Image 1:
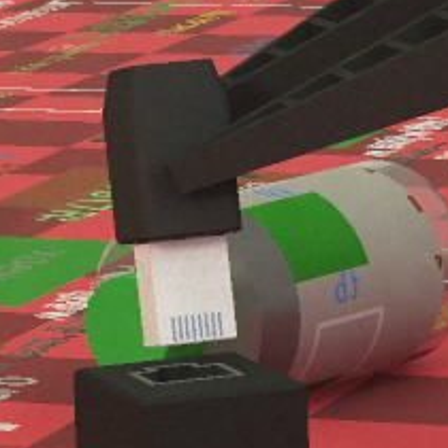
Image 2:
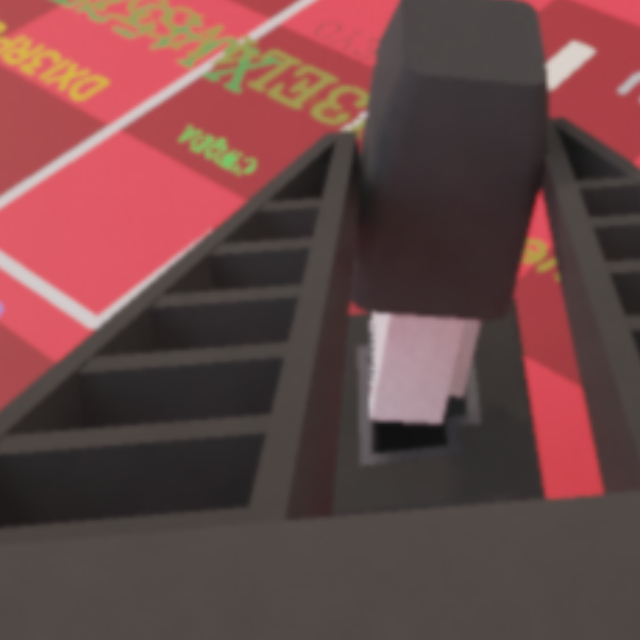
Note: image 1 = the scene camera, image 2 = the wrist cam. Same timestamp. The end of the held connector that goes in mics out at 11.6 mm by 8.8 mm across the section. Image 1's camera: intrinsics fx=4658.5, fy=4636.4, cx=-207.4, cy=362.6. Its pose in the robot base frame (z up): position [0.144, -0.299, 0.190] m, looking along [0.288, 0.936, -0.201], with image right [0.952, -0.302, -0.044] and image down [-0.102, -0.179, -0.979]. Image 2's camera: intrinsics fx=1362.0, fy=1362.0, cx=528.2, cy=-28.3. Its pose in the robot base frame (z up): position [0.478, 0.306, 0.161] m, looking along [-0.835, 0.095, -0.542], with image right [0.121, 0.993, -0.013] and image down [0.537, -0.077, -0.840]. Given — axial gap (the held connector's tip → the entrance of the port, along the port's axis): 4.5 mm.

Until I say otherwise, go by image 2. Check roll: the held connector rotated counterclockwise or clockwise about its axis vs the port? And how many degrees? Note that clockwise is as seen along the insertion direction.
2° clockwise
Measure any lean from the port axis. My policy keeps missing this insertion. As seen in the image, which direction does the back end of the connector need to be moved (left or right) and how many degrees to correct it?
Left, 12 degrees
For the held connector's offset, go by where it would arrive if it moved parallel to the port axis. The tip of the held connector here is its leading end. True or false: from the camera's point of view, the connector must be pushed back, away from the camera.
True
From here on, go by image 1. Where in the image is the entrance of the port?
(186, 374)
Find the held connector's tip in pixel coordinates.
(190, 342)
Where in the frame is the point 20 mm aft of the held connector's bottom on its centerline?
(175, 203)
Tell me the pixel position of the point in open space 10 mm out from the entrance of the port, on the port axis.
(184, 305)
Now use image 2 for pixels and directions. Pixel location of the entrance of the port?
(407, 398)
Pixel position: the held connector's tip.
(404, 374)
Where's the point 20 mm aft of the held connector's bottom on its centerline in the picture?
(436, 217)
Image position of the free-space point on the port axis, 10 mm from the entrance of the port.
(400, 327)
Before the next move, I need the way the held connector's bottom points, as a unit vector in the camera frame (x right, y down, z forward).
[-0.19, 0.84, 0.51]
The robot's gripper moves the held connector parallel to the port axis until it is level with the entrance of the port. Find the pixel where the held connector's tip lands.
(407, 405)
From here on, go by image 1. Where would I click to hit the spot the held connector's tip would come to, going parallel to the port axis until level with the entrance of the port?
(191, 373)
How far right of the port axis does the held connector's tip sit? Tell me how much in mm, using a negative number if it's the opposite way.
0.7
